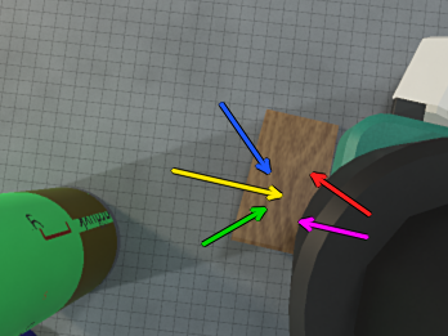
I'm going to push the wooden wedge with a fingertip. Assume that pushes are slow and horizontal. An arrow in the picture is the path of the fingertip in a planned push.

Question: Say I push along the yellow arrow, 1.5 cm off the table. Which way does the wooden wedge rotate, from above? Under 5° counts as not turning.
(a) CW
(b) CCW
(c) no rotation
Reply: c

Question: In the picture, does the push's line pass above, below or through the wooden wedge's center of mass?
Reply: Through it

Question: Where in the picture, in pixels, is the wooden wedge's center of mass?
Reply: (284, 196)

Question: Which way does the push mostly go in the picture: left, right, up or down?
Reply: right

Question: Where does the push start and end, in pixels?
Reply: From (173, 170) to (279, 195)
